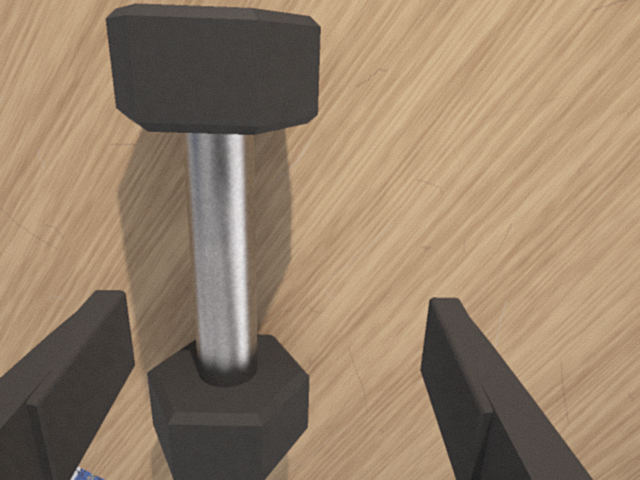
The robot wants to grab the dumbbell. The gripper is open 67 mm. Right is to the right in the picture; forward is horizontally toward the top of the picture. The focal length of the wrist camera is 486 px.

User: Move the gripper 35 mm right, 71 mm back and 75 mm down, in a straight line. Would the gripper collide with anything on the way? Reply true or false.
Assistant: true

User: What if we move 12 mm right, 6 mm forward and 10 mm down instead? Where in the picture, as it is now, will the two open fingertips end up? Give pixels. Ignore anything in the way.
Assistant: [192, 284] and [465, 290]

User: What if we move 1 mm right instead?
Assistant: [136, 329] and [428, 335]

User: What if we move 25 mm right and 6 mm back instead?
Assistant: [242, 350] and [527, 356]

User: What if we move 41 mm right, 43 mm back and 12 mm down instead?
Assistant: [313, 436] and [546, 440]

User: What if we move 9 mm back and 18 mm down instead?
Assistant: [159, 322] and [407, 327]

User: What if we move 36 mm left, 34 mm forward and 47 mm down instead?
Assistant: [46, 144] and [276, 150]

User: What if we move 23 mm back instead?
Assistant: [144, 408] and [416, 413]
